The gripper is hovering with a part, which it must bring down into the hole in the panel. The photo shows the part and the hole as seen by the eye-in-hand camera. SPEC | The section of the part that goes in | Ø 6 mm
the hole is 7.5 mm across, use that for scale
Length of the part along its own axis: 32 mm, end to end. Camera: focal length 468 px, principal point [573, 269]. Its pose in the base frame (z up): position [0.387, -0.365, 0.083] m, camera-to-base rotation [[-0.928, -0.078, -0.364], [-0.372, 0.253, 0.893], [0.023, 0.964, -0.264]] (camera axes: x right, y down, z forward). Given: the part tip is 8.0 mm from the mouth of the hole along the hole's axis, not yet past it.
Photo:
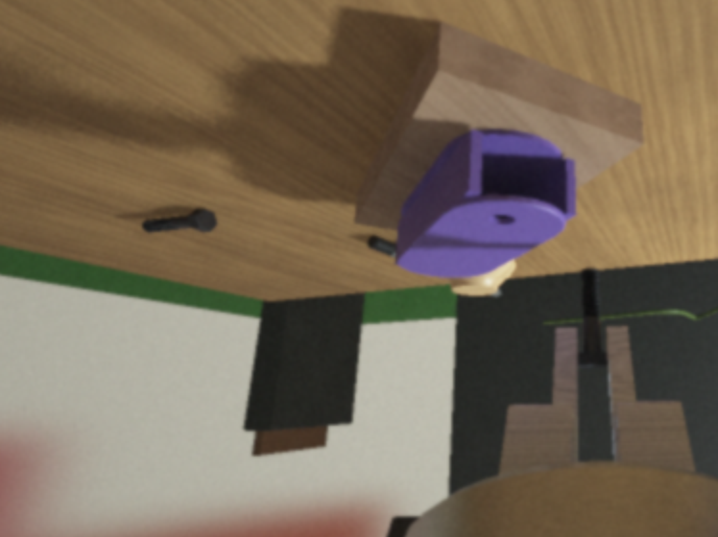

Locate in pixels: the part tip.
[589, 269]
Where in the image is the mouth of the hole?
[502, 219]
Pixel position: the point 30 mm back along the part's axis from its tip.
[592, 361]
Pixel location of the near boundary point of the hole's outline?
[500, 214]
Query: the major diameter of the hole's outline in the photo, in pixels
27 px
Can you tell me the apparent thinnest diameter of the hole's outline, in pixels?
10 px
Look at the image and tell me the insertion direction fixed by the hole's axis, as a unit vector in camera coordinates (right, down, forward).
[-0.02, -0.96, 0.26]
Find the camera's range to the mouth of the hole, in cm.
13.5 cm
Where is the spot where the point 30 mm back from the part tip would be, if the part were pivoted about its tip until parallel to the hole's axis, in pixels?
[592, 361]
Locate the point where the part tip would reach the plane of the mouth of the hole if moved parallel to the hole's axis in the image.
[588, 246]
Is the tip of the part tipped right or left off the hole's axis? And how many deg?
0 degrees
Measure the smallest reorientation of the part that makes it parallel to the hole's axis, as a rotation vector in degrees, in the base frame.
[0, 0, 0]
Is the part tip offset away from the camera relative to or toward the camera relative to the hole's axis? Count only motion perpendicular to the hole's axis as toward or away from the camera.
Away
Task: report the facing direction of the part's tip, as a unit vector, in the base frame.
[0.00, 0.00, -1.00]
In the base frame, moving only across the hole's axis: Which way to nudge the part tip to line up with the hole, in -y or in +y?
-y
